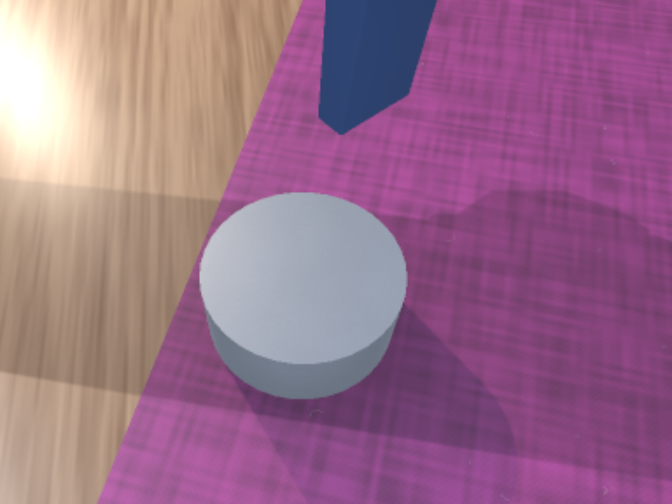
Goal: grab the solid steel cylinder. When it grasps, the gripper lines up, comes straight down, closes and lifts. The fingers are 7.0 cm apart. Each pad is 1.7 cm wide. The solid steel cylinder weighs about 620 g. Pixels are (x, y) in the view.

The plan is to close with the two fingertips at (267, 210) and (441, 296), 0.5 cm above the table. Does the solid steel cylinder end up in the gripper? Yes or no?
No
